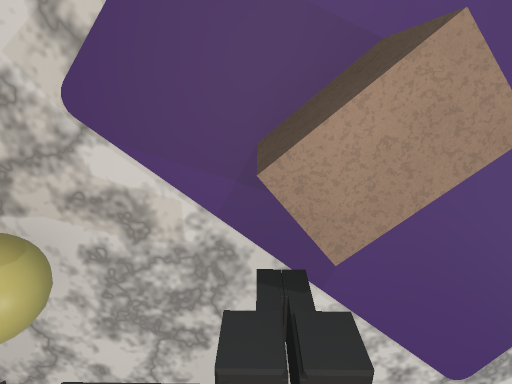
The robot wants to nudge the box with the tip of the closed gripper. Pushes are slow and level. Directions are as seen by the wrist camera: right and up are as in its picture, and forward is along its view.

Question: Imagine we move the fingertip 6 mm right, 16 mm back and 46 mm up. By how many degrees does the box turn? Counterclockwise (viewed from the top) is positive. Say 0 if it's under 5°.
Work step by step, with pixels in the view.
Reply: The push goes from [280, 290] to [299, 186].
In the view, it goes mostly up.
The center of mass is at [362, 139].
The push's line passes left of the center of mass.
Pushing up, left of the center of mass, turns it clockwise.
Answer: -11

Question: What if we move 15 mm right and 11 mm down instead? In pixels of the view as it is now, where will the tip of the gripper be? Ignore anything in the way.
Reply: [315, 316]

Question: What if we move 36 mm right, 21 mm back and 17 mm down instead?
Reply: [382, 354]

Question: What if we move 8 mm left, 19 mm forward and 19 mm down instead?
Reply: [261, 316]
